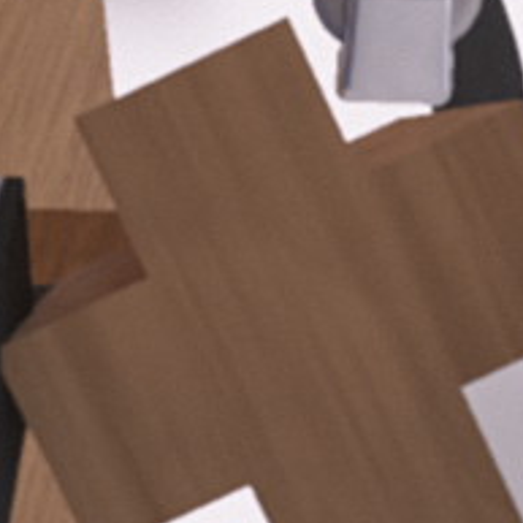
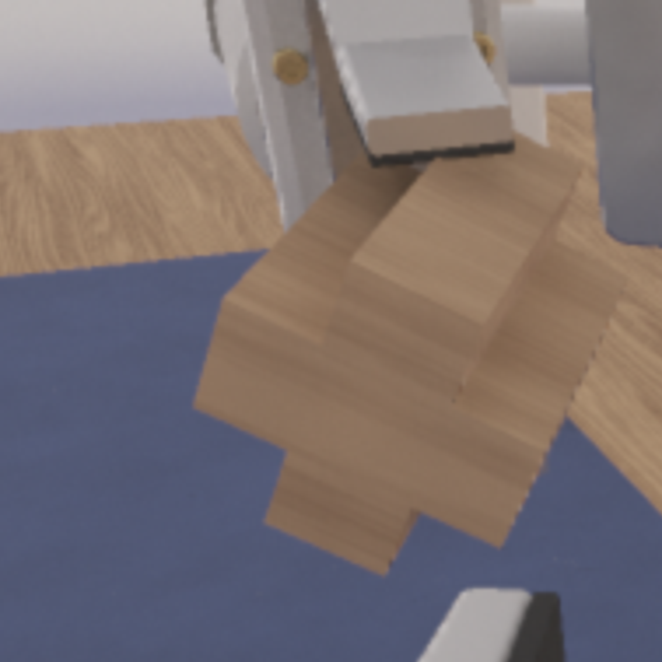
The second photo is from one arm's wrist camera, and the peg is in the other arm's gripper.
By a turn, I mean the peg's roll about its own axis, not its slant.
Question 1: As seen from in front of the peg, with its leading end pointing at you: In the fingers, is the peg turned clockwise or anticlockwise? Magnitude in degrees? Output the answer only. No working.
Clockwise, 26°
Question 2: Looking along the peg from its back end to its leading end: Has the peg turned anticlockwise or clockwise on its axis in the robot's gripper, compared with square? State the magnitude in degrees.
Anticlockwise, 26°
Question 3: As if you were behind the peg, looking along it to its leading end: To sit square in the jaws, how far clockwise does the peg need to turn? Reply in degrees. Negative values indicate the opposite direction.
26
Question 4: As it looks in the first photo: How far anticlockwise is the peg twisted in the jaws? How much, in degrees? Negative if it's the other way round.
26
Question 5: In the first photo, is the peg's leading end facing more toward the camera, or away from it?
Away
